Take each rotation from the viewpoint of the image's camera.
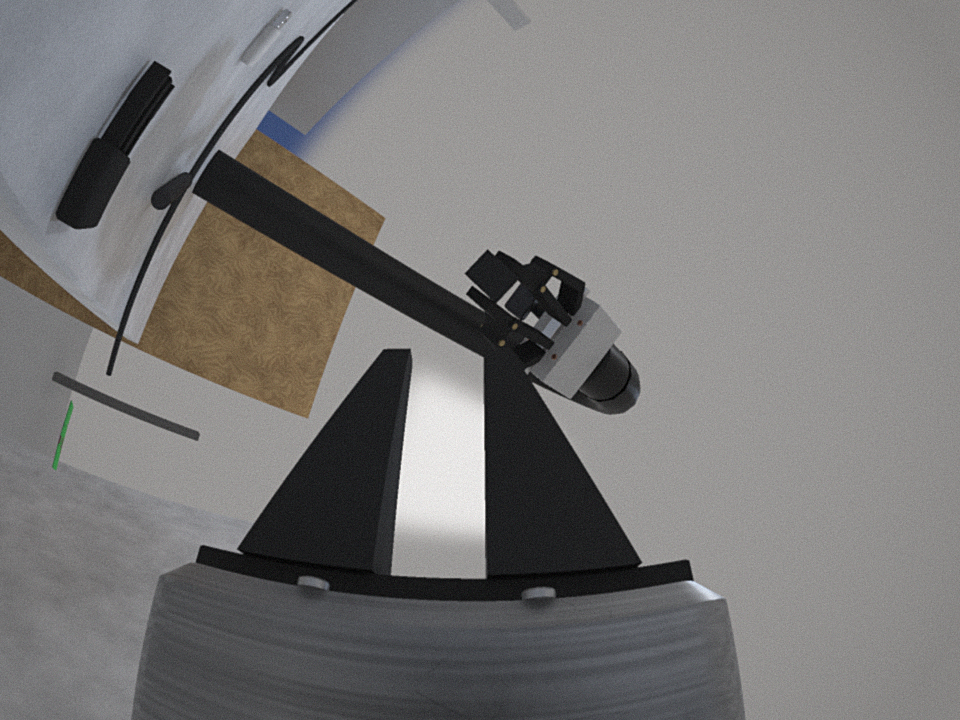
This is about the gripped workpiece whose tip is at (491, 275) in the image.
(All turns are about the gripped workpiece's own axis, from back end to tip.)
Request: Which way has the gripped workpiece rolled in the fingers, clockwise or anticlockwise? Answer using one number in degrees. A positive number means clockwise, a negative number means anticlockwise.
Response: +6.4
